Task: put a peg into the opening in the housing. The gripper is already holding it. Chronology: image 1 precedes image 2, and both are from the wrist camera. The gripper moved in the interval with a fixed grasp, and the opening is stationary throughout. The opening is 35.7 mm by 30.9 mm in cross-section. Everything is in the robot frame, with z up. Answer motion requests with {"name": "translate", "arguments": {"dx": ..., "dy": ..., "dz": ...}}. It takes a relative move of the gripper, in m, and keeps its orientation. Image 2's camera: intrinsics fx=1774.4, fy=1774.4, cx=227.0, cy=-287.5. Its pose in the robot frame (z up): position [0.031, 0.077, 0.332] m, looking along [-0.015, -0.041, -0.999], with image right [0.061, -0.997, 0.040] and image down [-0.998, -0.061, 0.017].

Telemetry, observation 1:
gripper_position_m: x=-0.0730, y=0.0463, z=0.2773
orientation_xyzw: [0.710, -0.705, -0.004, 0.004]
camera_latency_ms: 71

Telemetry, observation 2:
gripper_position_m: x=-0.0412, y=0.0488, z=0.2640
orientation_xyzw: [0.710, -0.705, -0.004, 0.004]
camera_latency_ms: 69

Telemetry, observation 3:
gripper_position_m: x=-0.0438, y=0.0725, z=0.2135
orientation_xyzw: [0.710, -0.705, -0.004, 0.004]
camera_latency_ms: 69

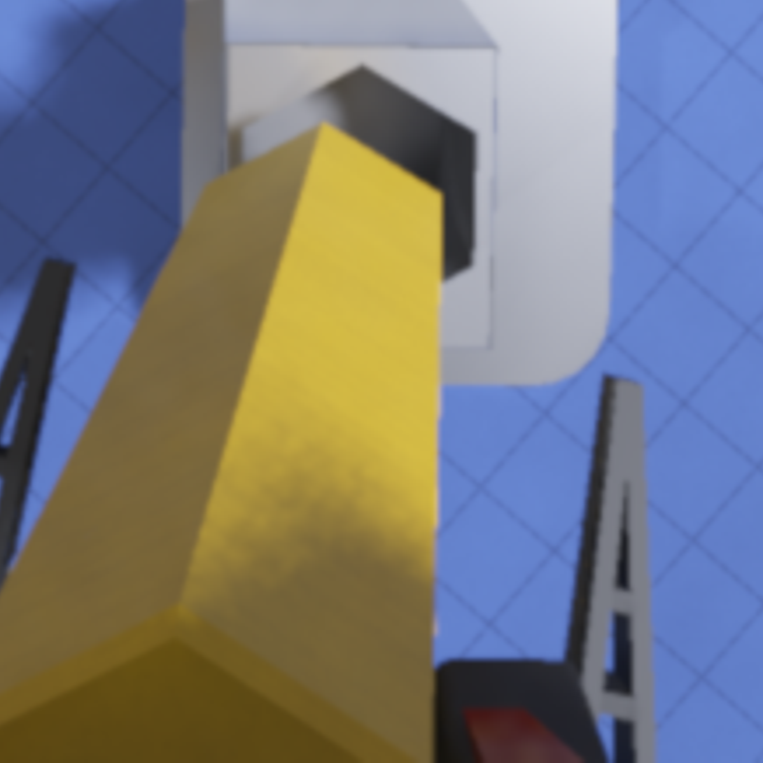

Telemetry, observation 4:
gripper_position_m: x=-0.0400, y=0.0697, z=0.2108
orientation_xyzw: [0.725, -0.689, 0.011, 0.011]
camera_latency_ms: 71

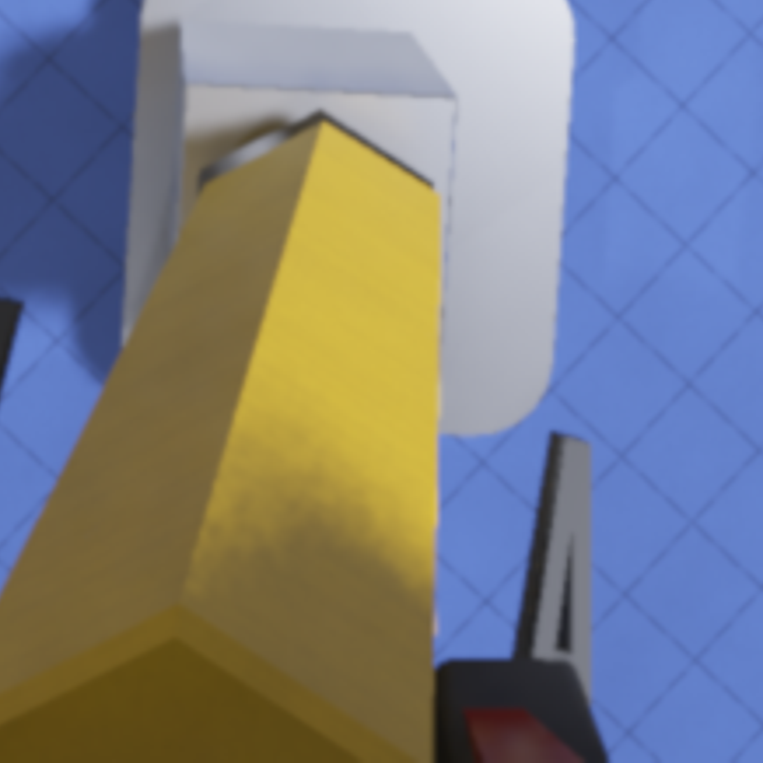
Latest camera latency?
71 ms

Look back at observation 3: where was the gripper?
x=-0.0438, y=0.0725, z=0.2135
